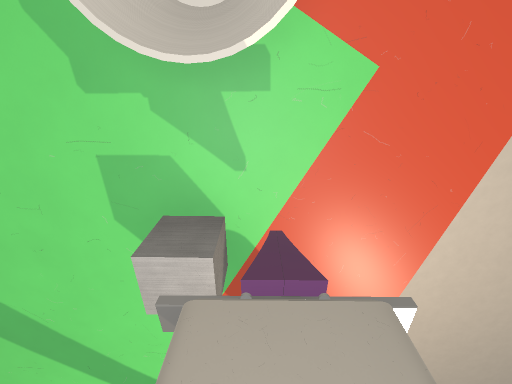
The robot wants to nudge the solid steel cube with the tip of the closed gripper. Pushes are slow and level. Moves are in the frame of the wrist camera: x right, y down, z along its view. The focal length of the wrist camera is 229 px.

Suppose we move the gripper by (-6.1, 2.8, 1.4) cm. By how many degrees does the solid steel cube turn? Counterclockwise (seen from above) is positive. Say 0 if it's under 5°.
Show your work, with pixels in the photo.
The push goes from (275, 236) to (196, 269).
In the photo, it goes mostly left.
The center of mass is at (188, 261). Projected to the push's height, it's at (183, 273).
The push's line passes through the center of mass.
Pushing left, through the center of mass, slides it with almost no turn.
Answer: 0
